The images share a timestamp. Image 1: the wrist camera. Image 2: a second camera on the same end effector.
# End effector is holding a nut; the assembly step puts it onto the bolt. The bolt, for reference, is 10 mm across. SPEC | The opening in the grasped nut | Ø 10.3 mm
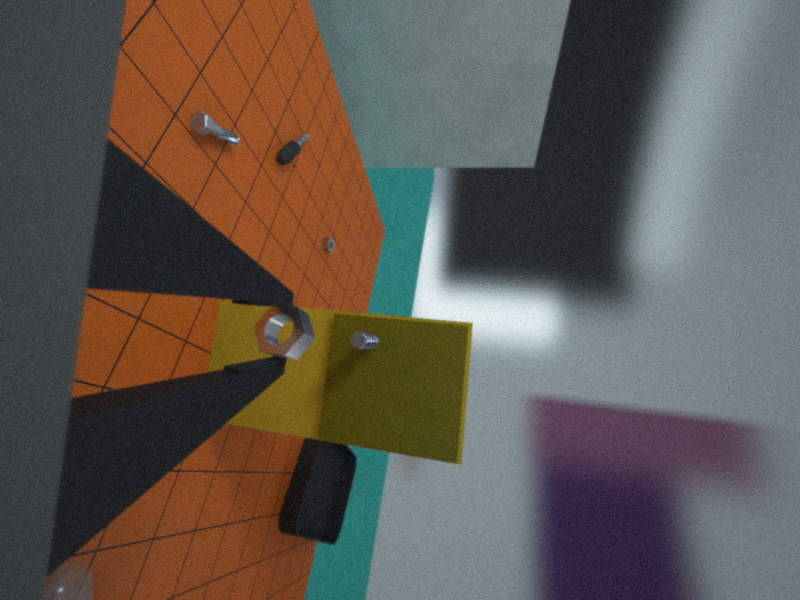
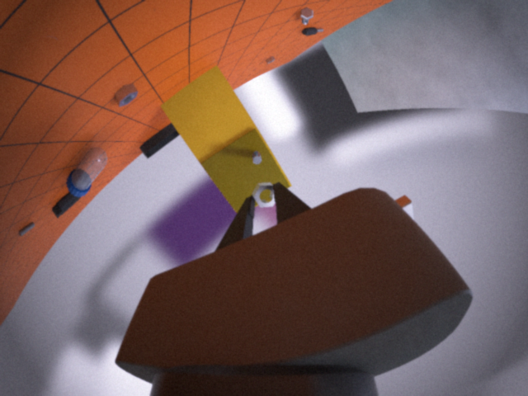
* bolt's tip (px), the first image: (358, 340)
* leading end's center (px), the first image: (291, 335)
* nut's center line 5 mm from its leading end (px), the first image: (284, 331)
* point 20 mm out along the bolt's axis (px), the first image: (345, 338)
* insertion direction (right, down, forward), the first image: [0.20, 0.14, 0.97]
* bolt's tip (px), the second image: (257, 160)
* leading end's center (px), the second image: (263, 193)
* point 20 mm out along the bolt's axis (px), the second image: (257, 164)
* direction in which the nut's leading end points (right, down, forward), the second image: [-0.22, -0.29, 0.93]
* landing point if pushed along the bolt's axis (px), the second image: (258, 163)
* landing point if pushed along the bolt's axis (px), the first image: (364, 342)
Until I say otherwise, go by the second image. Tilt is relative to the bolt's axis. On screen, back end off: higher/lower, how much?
Higher, 7°
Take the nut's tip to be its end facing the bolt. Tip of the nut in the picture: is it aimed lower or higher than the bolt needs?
lower
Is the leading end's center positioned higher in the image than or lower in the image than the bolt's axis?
lower
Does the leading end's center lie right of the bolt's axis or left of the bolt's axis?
right
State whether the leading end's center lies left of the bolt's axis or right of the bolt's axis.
right
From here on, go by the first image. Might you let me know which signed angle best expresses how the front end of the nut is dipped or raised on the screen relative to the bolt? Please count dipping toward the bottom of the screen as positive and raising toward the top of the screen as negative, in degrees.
+11°
